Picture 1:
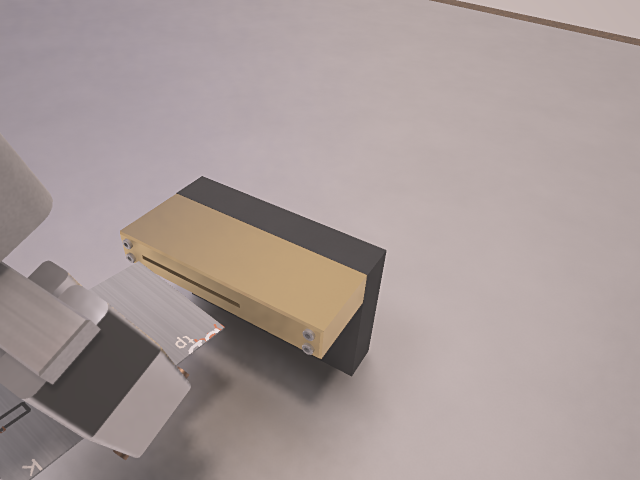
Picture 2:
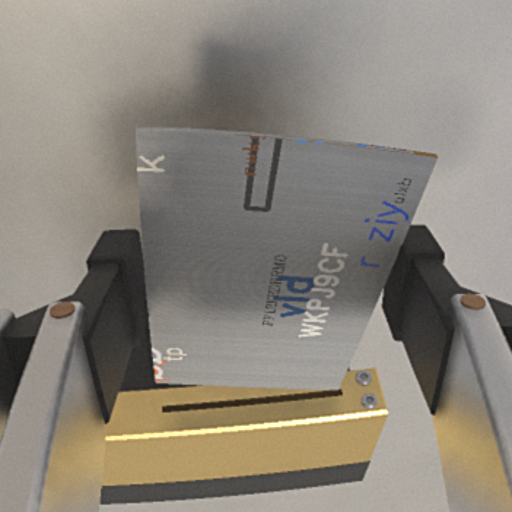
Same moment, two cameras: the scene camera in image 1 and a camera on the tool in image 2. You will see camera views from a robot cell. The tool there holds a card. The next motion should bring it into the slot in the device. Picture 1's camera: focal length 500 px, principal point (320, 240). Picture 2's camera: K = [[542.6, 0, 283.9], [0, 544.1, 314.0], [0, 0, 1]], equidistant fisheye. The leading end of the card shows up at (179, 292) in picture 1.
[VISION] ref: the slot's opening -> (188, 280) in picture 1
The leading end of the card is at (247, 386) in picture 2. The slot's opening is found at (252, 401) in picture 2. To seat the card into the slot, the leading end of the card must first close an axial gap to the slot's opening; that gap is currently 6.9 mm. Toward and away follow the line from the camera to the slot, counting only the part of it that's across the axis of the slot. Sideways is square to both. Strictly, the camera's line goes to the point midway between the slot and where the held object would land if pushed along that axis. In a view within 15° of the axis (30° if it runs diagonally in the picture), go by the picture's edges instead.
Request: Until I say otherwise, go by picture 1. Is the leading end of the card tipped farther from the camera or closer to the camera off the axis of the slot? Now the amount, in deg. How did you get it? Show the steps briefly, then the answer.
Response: If it were straight, the card would be seen about 62° from end-on
It's seen about 65° from end-on
Its tail end leans 65 - 62 = 3° farther from the camera, so its leading end points closer to the camera
Answer: 3° closer

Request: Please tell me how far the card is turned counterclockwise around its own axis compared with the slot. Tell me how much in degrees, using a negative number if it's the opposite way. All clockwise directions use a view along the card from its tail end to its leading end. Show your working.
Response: Across its leading end, its midline runs from (141, 263) to (222, 325)
Matched to the slot, that would run from (141, 266) to (222, 322)
So it's rolled about 5° clockwise
Answer: -5

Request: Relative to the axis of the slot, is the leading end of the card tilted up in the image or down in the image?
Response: down

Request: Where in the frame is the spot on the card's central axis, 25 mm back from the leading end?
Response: (130, 326)

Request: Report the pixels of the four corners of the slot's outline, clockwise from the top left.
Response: (141, 254), (239, 304), (239, 308), (142, 258)

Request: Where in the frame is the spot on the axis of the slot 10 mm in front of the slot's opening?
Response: (172, 294)

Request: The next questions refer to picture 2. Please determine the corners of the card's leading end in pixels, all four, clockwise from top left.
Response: (160, 380), (333, 387), (333, 390), (160, 383)

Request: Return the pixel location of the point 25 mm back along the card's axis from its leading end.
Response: (256, 338)

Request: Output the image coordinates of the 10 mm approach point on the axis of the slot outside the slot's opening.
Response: (251, 384)

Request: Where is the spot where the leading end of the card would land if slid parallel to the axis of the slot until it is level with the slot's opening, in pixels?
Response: (248, 398)

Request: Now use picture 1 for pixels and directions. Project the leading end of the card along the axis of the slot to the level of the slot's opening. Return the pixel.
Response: (190, 283)
